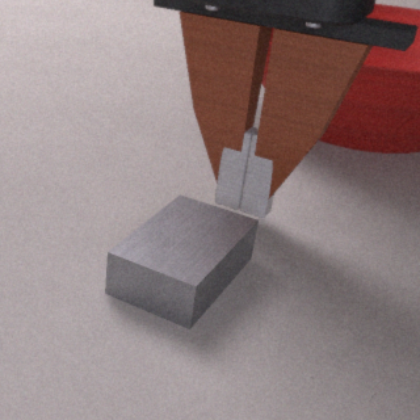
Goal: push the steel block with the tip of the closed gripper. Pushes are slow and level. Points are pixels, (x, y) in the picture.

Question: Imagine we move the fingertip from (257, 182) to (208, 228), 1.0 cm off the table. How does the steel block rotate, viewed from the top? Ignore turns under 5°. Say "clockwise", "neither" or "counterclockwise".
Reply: neither
